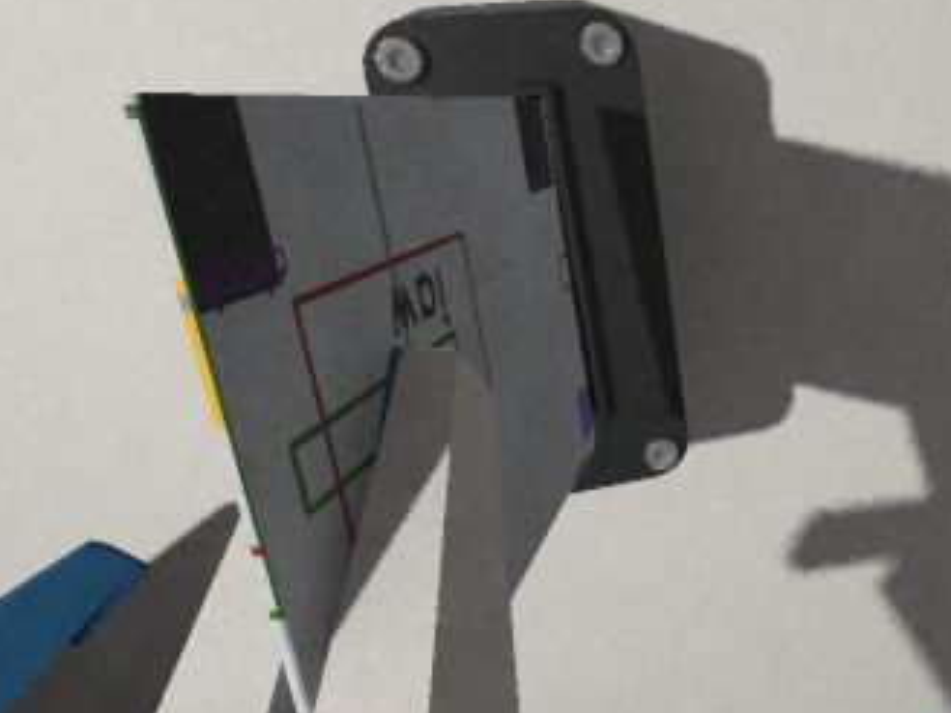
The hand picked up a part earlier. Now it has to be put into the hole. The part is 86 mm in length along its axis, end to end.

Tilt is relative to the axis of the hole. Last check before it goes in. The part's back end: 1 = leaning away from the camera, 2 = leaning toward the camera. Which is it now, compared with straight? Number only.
2

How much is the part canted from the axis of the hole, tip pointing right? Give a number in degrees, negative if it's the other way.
14

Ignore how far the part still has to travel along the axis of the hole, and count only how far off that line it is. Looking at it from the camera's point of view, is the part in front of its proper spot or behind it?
front

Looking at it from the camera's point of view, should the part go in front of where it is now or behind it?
behind
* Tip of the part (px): [568, 281]
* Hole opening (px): [566, 266]
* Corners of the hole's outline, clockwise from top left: [528, 98], [542, 97], [598, 410], [586, 412]
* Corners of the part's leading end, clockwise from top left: [538, 108], [544, 107], [595, 436], [589, 436]
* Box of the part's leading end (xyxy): [538, 107, 595, 436]
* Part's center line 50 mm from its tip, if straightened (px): [591, 426]
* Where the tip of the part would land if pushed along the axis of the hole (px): [564, 258]
